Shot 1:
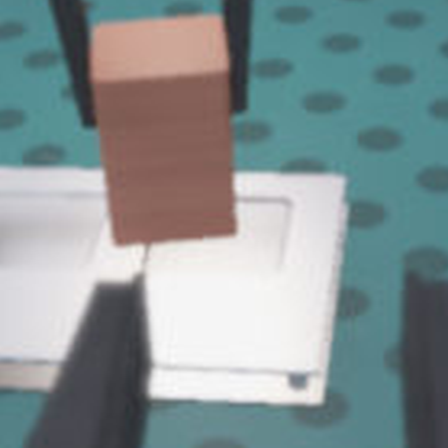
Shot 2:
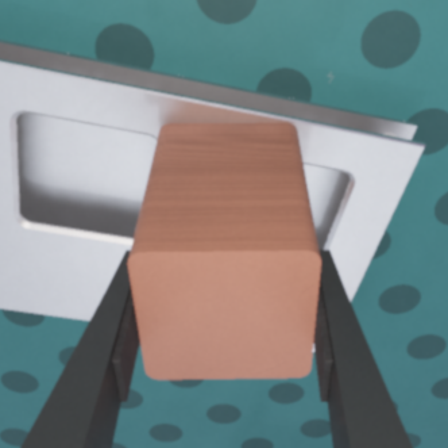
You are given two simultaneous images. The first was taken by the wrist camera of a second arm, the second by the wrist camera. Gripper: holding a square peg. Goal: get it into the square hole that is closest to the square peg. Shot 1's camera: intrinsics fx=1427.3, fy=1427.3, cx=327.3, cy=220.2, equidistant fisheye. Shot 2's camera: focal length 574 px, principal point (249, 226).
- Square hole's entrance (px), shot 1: (218, 233)
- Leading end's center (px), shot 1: (172, 209)
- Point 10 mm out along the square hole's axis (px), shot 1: (215, 199)
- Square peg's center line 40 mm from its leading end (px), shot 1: (160, 65)
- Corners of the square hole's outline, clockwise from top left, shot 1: (165, 195), (290, 198), (275, 275), (141, 270)
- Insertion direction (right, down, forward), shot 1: [0.03, 0.82, 0.57]
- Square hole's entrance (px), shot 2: (273, 216)
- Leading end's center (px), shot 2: (229, 182)
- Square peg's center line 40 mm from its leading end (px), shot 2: (227, 301)
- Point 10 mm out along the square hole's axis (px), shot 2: (274, 242)
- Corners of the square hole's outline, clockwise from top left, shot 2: (222, 150), (354, 175), (316, 271), (199, 252)
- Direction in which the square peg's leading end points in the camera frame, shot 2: [-0.02, -0.59, 0.80]
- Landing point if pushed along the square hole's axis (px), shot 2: (229, 180)
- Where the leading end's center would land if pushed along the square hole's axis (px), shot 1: (173, 212)

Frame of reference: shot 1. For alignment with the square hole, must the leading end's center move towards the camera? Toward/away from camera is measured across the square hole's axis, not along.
Yes

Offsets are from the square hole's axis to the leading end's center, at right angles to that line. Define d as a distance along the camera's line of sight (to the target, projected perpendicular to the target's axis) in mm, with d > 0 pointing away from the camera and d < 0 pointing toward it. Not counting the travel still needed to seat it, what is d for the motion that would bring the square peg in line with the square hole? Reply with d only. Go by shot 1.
-11

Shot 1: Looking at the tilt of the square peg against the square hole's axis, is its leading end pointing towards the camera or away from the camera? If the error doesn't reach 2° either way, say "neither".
Towards

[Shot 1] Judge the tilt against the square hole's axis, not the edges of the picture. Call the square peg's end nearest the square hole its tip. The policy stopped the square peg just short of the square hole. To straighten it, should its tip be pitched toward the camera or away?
Its tip should be pitched away from the camera.

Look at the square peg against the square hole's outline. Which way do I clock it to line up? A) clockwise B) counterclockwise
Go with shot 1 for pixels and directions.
A

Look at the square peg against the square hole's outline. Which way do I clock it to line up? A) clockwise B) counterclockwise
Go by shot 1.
A

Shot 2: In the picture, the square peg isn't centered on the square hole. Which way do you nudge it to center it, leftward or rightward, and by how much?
Rightward, 10 mm
